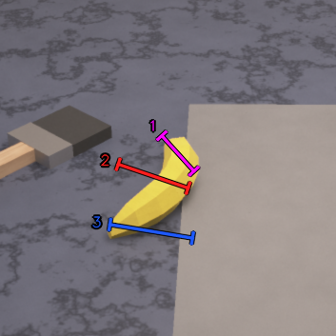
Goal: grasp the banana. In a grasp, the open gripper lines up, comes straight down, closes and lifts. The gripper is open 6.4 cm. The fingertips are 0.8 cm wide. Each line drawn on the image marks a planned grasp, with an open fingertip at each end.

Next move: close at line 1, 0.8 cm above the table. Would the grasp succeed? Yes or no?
No
